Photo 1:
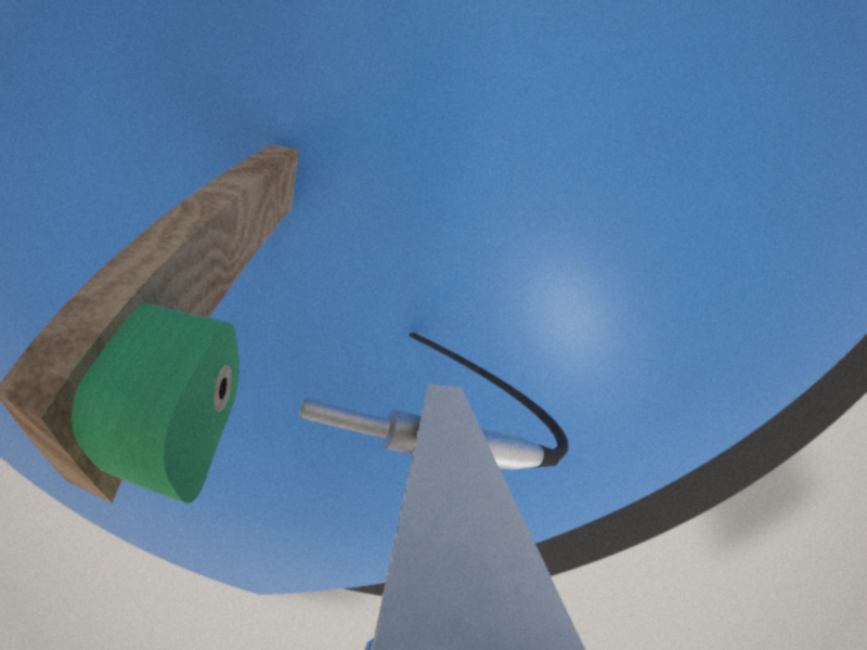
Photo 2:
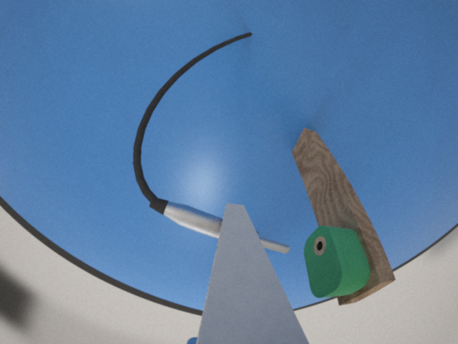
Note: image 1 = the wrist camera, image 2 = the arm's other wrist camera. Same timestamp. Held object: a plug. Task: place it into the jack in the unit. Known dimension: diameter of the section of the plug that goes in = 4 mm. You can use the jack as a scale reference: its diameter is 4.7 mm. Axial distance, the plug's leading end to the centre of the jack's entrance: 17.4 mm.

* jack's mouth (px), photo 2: (319, 245)
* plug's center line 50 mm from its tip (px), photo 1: (518, 453)
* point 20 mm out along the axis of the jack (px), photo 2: (284, 242)
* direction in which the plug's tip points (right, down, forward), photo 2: [0.90, 0.39, 0.21]
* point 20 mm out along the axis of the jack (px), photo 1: (315, 409)

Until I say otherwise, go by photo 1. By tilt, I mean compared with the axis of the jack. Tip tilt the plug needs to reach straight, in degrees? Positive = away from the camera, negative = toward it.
+10°

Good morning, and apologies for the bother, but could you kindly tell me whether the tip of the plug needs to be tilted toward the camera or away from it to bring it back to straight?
Away

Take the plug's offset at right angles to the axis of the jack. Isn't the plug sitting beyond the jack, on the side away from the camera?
No
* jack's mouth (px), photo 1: (222, 388)
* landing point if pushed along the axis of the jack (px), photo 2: (317, 251)
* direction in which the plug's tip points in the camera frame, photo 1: [-0.90, -0.30, -0.33]
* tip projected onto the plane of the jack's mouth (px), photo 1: (217, 387)
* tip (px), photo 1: (301, 406)

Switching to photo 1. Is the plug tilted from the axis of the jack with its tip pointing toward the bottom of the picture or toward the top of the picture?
up

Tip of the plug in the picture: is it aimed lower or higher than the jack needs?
higher
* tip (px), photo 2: (287, 249)
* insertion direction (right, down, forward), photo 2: [0.96, 0.23, 0.14]
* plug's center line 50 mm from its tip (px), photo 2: (179, 213)

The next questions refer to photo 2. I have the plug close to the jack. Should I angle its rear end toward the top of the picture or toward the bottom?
Bottom

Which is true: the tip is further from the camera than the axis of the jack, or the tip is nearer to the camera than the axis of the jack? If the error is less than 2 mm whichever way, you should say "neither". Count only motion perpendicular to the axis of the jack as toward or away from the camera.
neither
